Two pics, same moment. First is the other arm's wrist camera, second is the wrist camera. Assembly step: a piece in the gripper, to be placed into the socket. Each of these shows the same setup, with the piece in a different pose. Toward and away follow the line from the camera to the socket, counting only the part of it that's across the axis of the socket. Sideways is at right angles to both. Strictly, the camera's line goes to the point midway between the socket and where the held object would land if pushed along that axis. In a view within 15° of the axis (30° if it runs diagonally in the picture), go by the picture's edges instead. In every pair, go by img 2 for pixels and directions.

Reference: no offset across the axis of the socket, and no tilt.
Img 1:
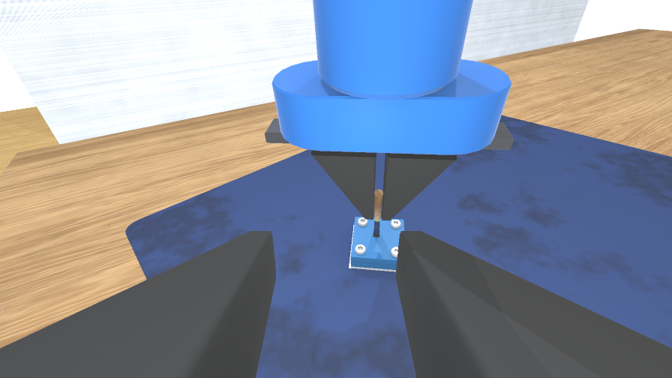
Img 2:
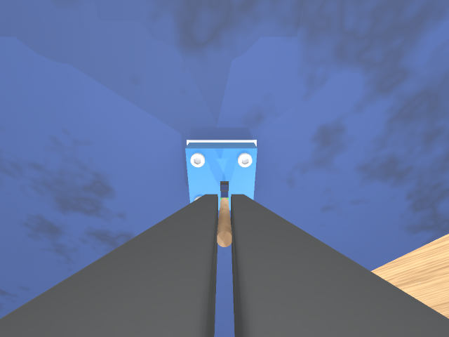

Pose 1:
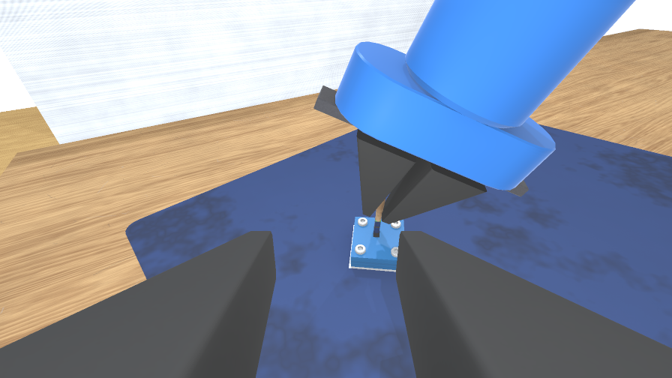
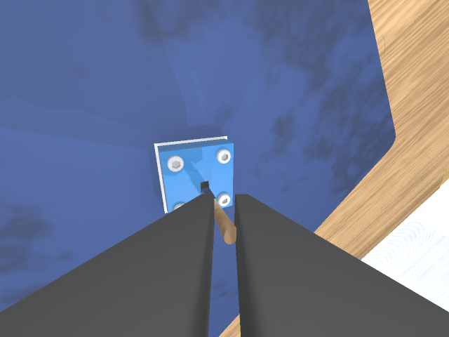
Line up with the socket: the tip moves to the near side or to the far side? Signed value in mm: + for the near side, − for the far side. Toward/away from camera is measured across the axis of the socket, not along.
3
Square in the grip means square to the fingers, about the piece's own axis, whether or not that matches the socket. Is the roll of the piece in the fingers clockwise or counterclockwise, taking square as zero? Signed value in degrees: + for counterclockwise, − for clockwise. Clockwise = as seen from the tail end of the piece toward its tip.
1
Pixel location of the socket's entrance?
(204, 186)

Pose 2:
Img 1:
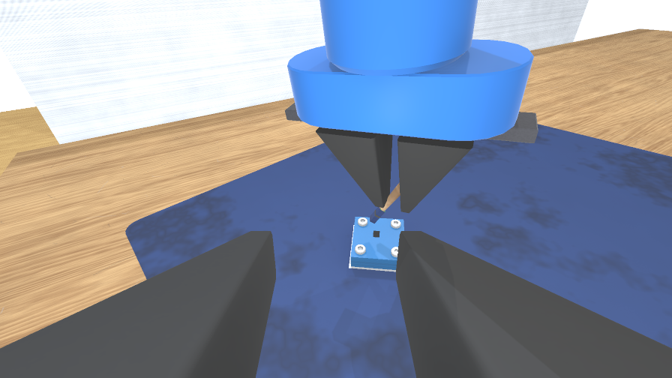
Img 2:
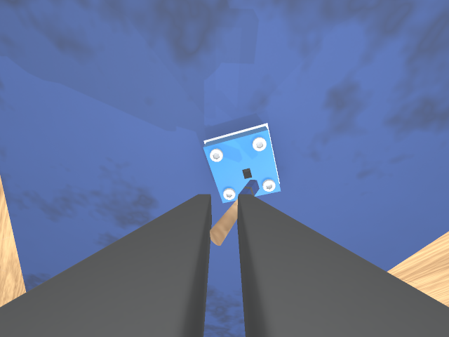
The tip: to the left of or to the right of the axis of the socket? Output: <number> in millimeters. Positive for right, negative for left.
3
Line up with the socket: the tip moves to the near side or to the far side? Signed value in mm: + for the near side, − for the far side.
0
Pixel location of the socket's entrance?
(247, 173)

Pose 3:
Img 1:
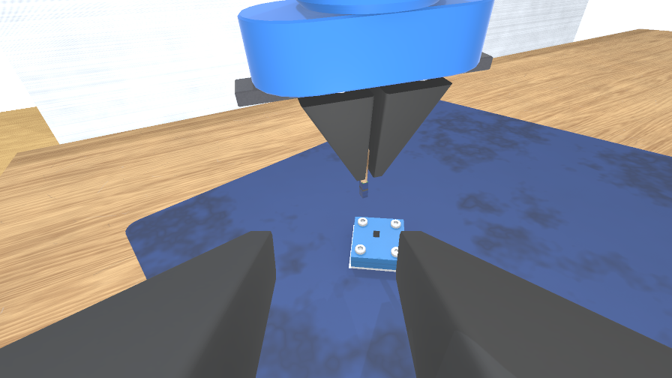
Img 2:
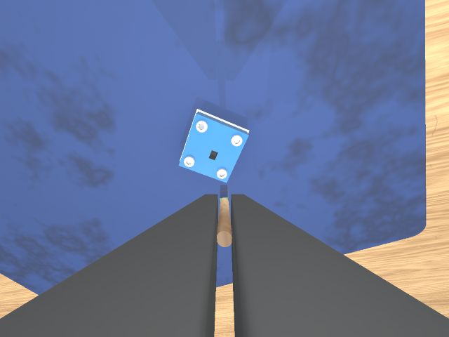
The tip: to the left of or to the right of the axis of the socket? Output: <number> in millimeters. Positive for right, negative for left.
7
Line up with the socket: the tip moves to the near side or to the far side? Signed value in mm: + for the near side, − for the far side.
6
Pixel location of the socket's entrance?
(213, 155)

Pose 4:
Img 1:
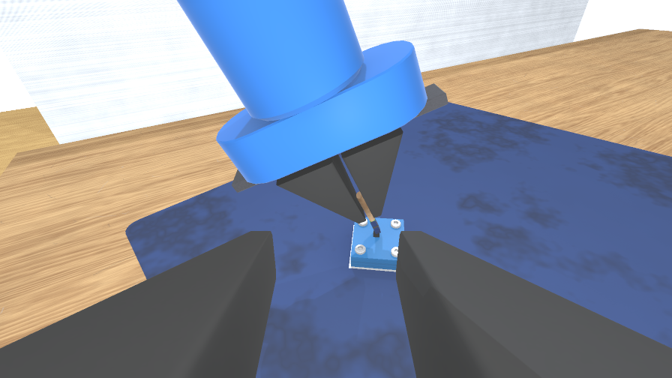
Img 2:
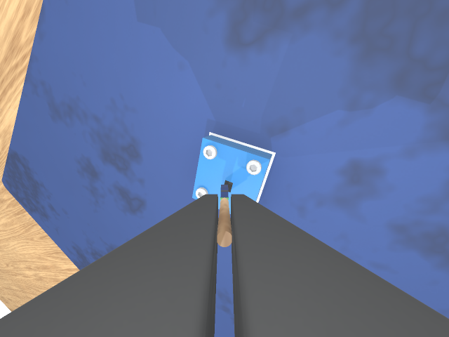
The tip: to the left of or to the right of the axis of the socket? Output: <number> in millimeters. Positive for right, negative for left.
0
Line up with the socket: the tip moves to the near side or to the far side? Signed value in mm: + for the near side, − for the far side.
1
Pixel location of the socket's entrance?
(227, 186)
